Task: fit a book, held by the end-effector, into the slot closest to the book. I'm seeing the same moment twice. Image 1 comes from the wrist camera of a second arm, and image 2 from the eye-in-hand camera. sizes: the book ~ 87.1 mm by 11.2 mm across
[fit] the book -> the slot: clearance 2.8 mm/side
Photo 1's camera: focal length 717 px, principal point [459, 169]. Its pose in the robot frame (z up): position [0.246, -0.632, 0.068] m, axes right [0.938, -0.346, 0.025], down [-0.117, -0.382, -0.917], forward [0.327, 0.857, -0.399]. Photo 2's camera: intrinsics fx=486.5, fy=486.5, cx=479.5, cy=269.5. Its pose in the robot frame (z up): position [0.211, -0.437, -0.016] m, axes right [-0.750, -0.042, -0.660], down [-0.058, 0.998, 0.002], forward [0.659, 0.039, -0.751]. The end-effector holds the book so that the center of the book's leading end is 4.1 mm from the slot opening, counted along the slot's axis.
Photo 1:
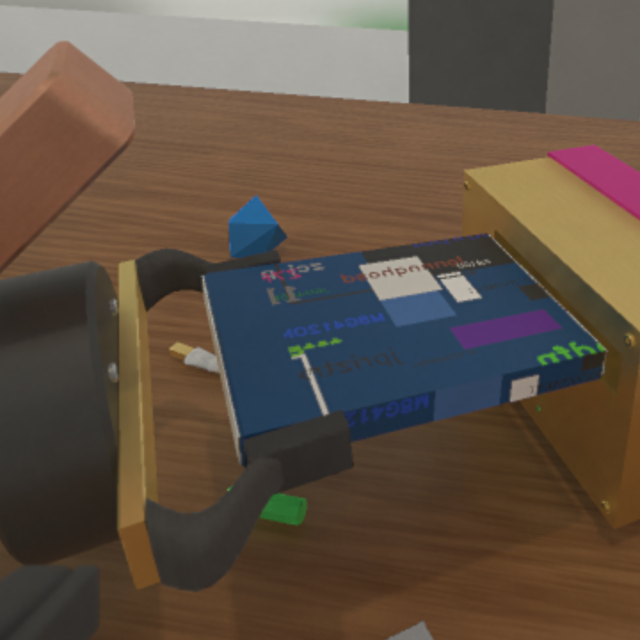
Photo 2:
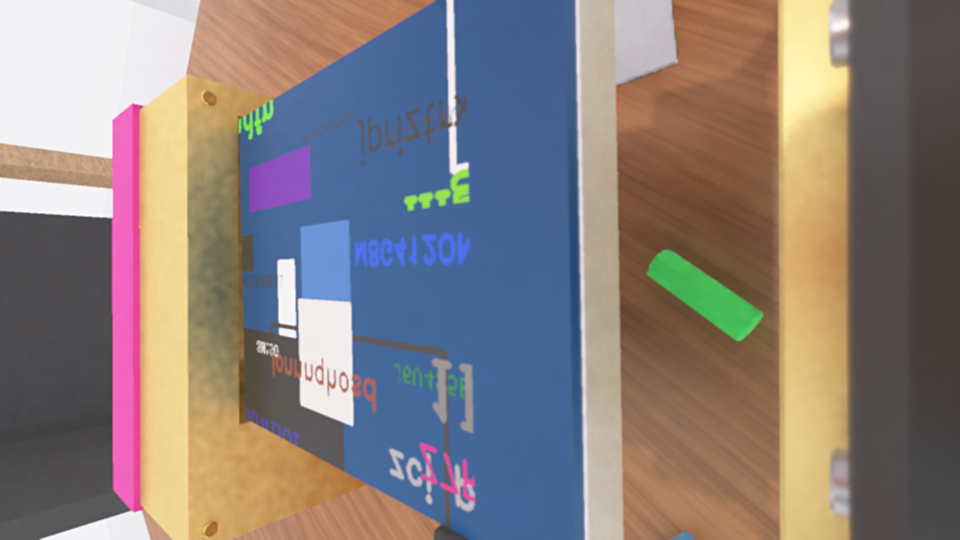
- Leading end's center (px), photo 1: [539, 296]
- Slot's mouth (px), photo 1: [547, 301]
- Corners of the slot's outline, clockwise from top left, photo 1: [494, 228], [622, 355], [616, 396], [493, 262]
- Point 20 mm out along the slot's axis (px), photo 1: [501, 313]
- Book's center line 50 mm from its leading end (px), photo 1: [415, 319]
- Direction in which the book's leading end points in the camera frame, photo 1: [0.91, -0.09, 0.40]
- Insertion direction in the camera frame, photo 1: [0.91, -0.14, 0.38]
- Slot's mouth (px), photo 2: [266, 269]
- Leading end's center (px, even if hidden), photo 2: [260, 269]
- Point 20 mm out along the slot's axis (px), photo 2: [298, 269]
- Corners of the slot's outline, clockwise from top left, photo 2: [237, 115], [290, 127], [292, 412], [238, 424]
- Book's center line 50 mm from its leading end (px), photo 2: [347, 267]
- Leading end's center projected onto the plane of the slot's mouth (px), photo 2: [254, 269]
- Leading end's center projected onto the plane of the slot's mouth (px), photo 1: [548, 293]

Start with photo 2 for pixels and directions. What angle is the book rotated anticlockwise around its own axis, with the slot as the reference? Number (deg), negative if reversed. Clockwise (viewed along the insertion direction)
+1

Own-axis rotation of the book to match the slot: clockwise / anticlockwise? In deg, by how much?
Clockwise, 1 deg

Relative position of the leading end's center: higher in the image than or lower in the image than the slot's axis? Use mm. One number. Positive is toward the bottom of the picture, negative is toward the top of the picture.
-0.2

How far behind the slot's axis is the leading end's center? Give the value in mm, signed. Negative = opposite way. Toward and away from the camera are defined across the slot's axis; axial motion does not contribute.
-3.7

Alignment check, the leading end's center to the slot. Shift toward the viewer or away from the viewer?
Away

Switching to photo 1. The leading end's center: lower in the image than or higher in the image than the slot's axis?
Higher

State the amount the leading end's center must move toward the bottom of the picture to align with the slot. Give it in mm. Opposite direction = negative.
+2.8

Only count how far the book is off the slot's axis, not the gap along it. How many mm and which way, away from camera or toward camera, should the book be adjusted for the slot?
2.4 mm away from the camera.

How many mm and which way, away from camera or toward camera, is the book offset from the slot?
2.4 mm toward the camera.
